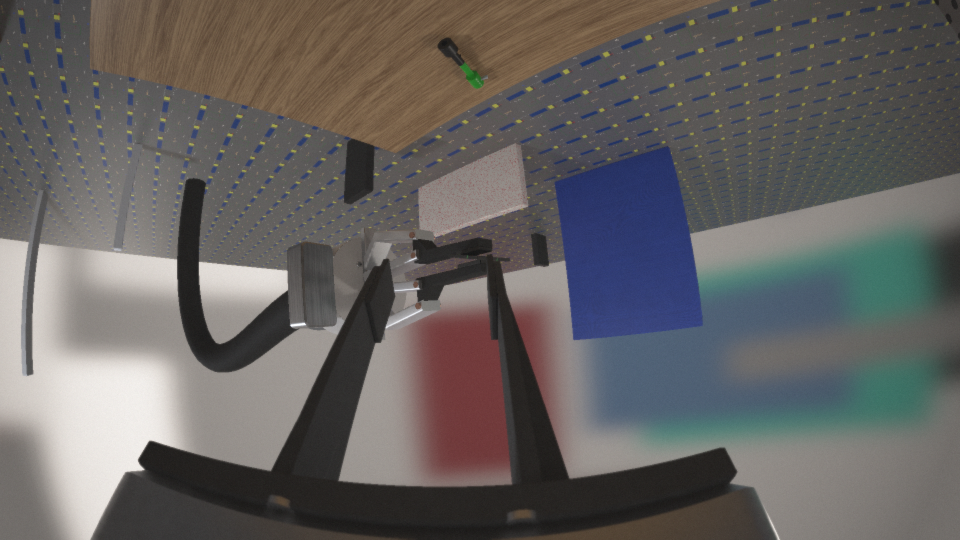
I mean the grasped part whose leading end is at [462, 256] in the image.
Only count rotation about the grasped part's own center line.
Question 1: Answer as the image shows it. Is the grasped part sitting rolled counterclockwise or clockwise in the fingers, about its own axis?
clockwise
